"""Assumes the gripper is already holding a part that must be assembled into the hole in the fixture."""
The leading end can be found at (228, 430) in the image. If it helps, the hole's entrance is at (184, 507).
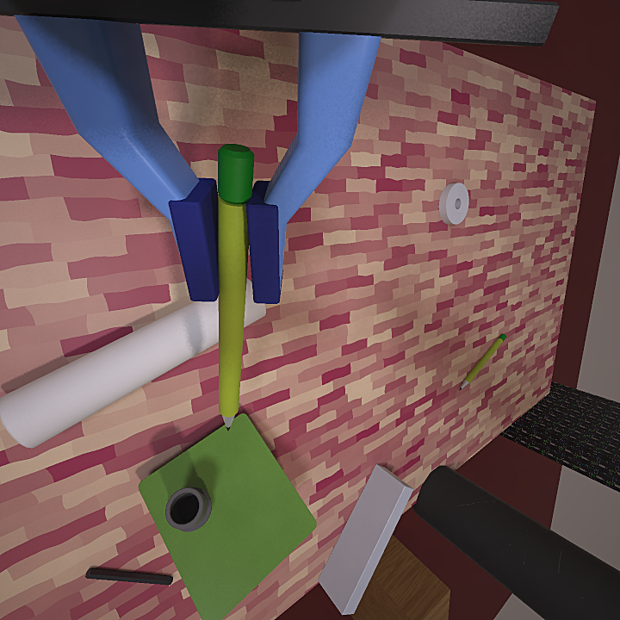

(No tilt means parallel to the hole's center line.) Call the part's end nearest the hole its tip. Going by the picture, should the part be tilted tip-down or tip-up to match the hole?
tip-up
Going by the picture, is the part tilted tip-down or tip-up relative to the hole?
tip-down
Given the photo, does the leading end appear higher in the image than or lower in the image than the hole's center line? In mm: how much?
higher, 28.8 mm
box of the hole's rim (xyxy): [169, 492, 198, 524]
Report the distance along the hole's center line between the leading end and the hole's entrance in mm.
Hard to tell when looking along the axis: probably 39 to 61 mm. A side view would settle it.
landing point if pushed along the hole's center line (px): (229, 447)
